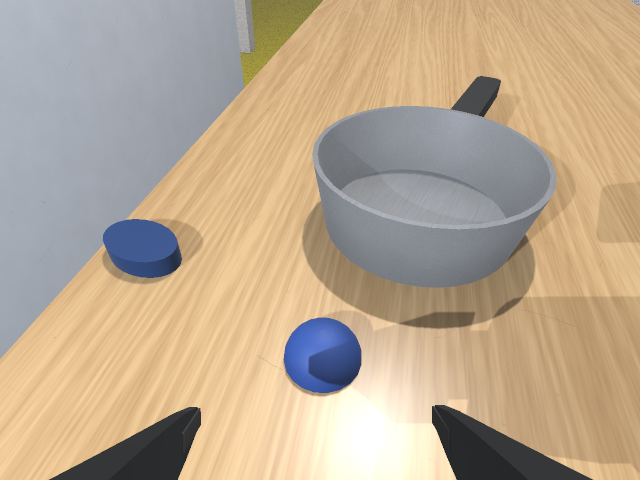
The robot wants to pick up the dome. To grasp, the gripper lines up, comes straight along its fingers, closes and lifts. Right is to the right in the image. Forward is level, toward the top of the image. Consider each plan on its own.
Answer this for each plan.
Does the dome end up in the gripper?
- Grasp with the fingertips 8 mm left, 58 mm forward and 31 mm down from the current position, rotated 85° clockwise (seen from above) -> No.
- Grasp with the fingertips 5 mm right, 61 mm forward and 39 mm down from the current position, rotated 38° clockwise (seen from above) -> No.
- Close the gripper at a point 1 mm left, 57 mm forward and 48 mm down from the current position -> Yes.
